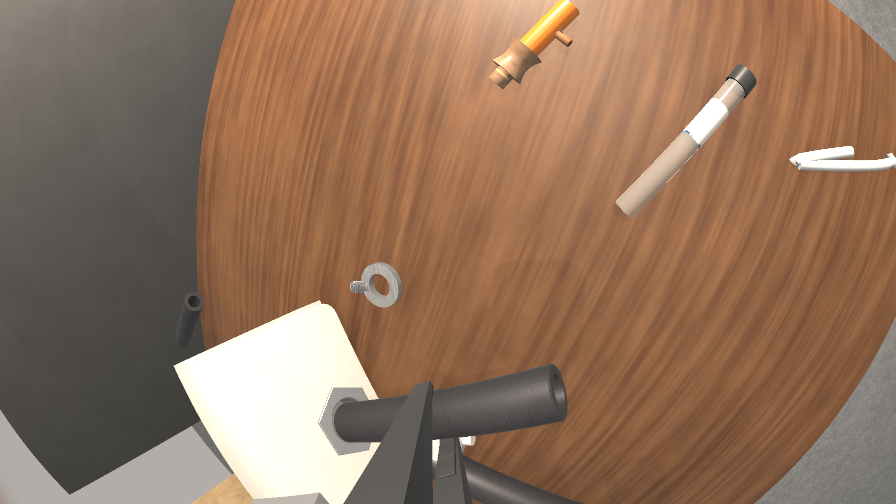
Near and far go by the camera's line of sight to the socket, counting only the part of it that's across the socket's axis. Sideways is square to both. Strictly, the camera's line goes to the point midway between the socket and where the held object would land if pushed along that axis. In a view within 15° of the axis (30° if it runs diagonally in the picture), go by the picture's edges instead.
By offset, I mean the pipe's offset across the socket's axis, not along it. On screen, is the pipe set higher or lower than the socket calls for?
lower
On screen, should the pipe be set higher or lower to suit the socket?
higher
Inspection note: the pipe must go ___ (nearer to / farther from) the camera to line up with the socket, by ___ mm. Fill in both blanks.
Farther from, 1.8 mm
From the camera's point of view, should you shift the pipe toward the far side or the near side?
The far side
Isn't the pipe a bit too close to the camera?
Yes
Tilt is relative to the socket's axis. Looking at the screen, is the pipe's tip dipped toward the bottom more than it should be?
Yes
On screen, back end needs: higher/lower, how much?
Lower, 2.4°
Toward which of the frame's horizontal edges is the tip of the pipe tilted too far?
Toward the bottom edge
